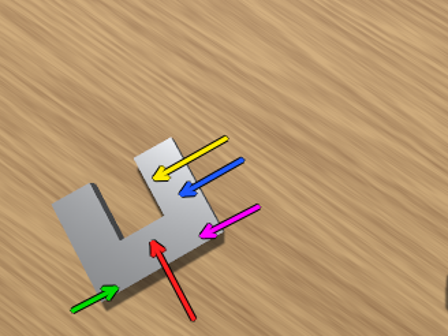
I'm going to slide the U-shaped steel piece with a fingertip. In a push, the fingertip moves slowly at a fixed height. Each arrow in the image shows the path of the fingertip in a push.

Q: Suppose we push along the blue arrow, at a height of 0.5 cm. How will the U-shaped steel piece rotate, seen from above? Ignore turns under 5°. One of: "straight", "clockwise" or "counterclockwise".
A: straight
